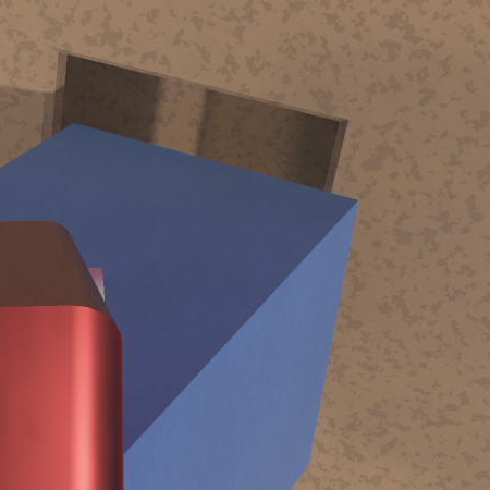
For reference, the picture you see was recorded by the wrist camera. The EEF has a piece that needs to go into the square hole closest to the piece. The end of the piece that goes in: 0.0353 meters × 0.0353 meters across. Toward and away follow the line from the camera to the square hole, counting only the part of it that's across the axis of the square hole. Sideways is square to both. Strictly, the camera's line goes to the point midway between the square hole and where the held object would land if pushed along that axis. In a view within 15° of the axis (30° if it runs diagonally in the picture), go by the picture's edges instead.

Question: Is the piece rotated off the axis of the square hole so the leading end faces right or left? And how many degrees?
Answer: Right, 10°
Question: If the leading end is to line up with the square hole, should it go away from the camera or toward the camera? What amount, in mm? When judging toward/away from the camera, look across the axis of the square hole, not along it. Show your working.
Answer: Leading end at x=191, y=293, square hole at x=172, y=211
Gap along the axis ≈ 12.5 mm
Pushed straight in, it lands at x=220, y=240
Its miss has a component of 1.8 px away from the camera
Scale that way ≈ 6.38 px/mm
Offset = 1.8 / 6.38 = 0.3 mm
Answer: Toward, 0.3 mm
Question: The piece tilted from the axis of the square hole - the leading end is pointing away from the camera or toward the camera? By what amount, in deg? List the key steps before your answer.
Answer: Leading end at x=191, y=293
10 mm back along its center line: x=154, y=328
If it were straight, that would be at x=165, y=340
The difference has a component of 3.4 px toward the camera
At about 6.66 px/mm, that's 3.4 / 6.66 = 0.5 mm
Its back end leans asin(0.5 / 10) = 3° that way, so its leading end points away from the camera
Answer: Away, 3°
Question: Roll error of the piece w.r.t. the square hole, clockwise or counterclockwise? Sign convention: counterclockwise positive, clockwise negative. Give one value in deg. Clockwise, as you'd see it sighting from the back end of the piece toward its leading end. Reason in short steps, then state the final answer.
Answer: Across its leading end, its midline runs from x=65, y=251 to x=332, y=339
Matched to the square hole, that would run from x=65, y=242 to x=330, y=349
So it's rolled about 4° counterclockwise
Answer: 4
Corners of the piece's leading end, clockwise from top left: x=73, y=122, x=358, y=200, x=309, y=463, x=57, y=368
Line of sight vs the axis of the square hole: 35°
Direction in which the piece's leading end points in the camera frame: [0.54, -0.37, 0.76]
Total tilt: 11°
